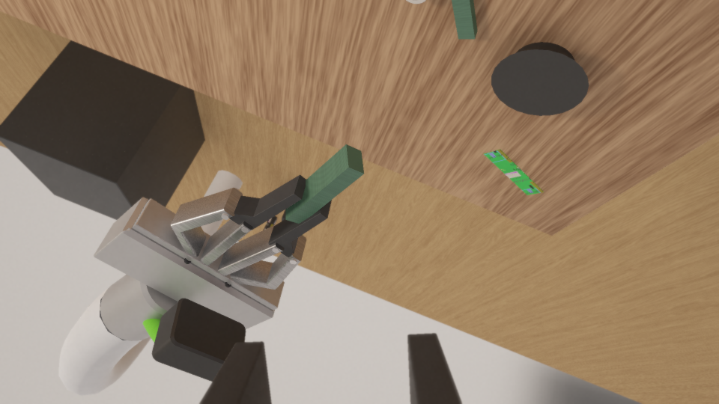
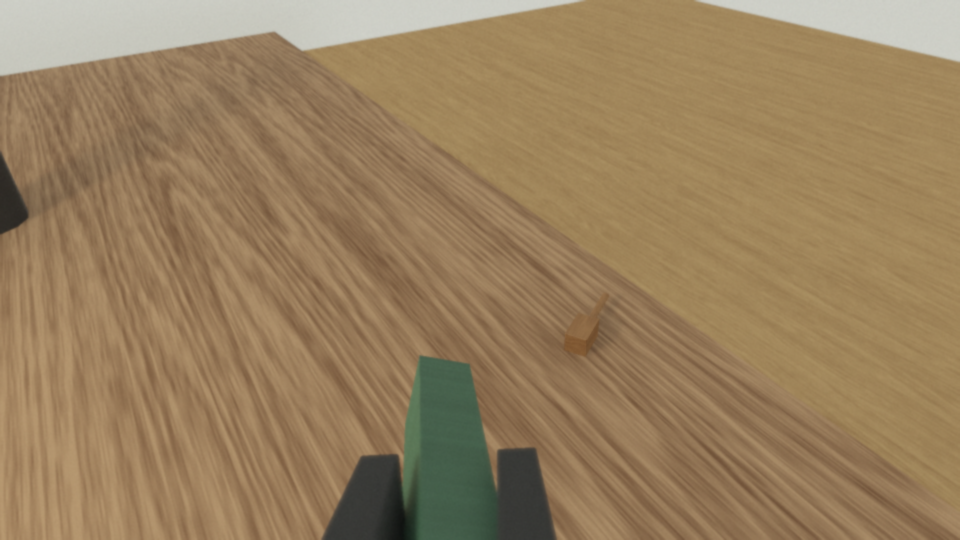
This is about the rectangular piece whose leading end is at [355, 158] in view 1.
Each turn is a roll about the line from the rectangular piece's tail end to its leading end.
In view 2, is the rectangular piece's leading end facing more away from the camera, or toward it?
Away
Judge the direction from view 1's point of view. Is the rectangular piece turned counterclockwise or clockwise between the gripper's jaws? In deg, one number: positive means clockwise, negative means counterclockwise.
-16
